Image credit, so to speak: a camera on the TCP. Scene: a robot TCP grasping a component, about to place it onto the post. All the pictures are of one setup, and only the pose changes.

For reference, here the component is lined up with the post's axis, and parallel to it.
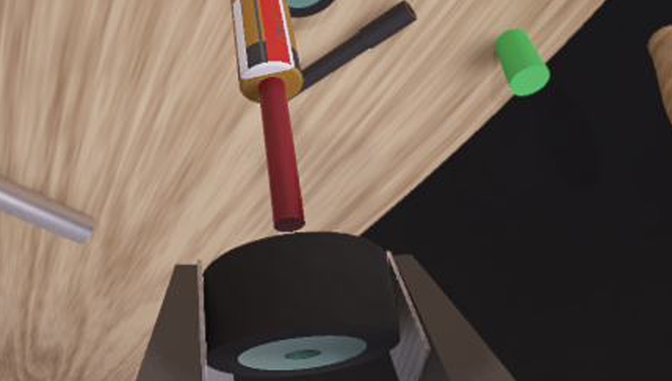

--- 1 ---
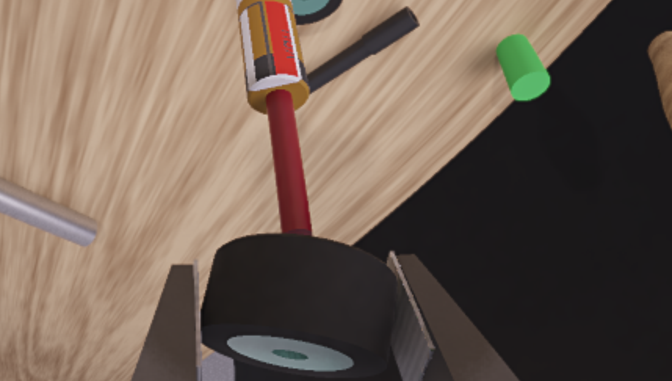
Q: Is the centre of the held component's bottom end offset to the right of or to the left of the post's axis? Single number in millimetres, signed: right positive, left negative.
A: 0.8
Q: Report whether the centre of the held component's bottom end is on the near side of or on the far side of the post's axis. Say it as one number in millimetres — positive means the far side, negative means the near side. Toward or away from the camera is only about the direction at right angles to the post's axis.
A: -3.0
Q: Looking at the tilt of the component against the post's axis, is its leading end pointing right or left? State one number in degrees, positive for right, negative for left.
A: 16
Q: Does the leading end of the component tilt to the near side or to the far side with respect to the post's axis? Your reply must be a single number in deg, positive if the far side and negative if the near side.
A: 0
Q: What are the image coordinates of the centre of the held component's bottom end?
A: (305, 271)

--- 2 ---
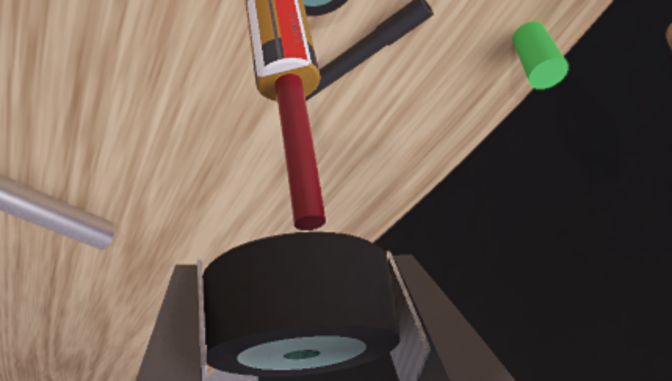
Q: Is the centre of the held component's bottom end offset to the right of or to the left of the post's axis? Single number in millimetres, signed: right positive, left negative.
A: -3.6
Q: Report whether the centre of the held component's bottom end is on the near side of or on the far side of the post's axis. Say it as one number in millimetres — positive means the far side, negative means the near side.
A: 1.6
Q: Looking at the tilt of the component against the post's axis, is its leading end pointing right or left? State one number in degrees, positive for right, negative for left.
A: 1
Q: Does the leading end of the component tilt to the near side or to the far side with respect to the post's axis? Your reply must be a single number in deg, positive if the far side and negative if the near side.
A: 0
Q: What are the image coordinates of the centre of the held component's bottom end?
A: (295, 271)

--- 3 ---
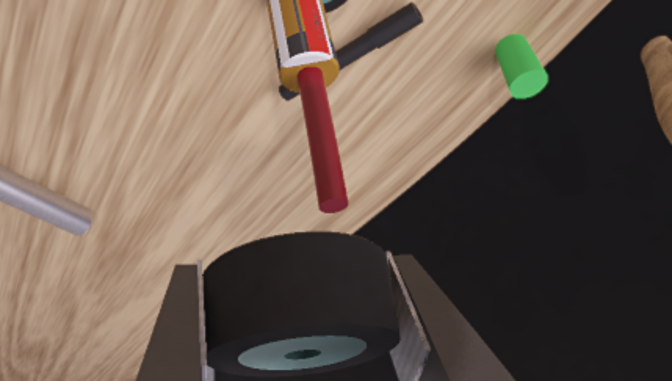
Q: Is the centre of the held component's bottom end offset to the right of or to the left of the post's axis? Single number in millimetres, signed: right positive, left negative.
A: -8.6
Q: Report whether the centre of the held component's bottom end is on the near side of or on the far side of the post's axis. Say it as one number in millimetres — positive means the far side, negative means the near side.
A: -3.9
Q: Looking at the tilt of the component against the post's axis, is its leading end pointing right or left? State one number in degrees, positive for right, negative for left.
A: 0
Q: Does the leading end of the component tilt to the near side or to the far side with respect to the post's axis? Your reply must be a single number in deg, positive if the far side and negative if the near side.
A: 0
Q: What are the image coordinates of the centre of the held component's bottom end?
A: (294, 271)
